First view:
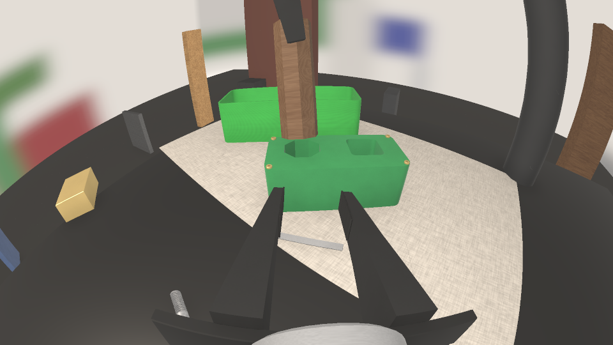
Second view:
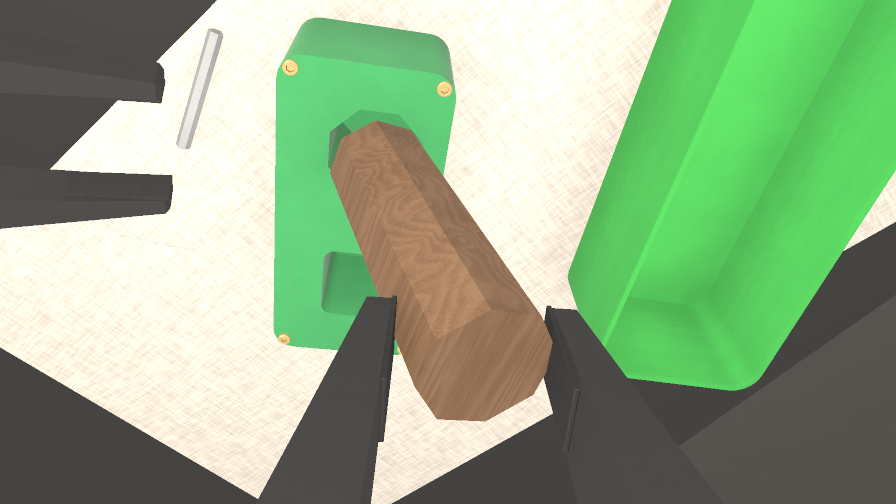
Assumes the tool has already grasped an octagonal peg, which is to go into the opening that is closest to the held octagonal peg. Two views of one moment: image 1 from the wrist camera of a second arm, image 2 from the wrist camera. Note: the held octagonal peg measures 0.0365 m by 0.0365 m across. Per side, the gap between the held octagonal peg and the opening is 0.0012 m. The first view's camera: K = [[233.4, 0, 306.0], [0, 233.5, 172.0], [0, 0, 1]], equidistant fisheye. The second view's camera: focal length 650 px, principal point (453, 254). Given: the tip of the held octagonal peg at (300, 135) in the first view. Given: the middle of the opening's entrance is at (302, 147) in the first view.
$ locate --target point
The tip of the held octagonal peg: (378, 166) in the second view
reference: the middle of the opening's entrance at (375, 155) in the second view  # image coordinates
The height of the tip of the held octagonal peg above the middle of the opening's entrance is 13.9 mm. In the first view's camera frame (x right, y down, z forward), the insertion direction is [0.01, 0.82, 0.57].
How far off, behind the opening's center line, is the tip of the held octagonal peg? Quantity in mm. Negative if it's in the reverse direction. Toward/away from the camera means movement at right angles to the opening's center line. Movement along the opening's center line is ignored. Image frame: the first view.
1.8
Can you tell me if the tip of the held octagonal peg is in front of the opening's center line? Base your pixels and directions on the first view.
No
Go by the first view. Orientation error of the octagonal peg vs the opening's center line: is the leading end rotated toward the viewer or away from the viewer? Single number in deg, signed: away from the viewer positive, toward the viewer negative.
-16
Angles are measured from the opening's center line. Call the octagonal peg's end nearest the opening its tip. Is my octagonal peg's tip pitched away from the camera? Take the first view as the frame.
No.
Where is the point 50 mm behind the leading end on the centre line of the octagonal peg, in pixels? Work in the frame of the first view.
(296, 89)
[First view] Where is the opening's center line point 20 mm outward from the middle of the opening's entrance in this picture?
(301, 131)
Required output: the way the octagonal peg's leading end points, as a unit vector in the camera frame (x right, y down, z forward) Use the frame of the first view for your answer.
[0.06, 0.94, 0.33]
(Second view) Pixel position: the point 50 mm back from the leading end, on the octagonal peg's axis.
(412, 228)
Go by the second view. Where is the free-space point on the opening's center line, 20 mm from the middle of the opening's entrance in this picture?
(372, 177)
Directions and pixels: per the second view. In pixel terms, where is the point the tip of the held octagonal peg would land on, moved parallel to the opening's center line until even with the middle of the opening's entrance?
(380, 151)
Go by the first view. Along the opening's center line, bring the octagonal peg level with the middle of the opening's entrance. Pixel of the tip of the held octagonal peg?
(300, 147)
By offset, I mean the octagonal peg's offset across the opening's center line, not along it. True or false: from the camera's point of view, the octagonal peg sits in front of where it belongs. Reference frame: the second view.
True
